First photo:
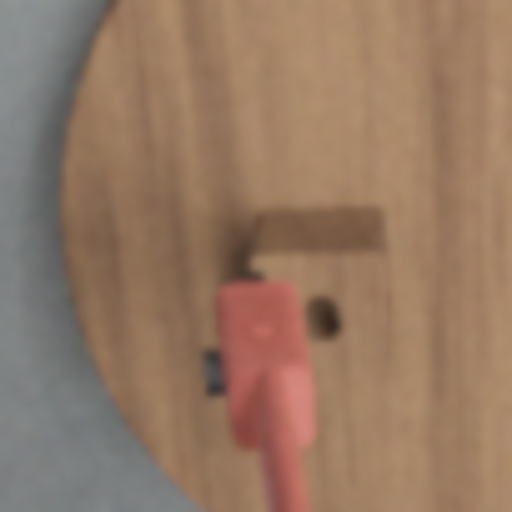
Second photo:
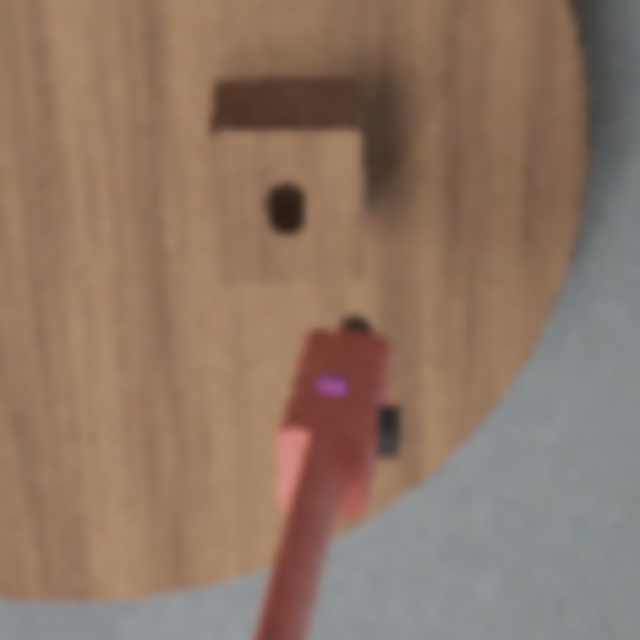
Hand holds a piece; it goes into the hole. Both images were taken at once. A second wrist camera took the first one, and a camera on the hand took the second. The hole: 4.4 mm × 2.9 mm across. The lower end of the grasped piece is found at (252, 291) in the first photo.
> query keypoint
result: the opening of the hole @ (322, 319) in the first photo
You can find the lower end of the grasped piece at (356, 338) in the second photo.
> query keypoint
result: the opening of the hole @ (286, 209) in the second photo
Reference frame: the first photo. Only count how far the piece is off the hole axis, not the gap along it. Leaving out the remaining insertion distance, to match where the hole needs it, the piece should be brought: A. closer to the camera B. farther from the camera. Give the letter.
B
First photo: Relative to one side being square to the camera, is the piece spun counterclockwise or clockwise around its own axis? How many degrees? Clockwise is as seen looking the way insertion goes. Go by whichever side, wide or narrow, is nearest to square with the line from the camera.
Unclear from this view: probably between 23° clockwise and 5° counterclockwise. A closer look or another angle would help.
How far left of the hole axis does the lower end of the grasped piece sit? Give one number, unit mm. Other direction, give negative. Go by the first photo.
5.7
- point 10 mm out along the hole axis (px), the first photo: (317, 386)
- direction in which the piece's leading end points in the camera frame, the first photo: [-0.15, -0.64, 0.75]
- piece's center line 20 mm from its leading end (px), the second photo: (313, 507)
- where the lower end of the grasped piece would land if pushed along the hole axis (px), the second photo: (355, 287)
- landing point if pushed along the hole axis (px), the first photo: (257, 249)
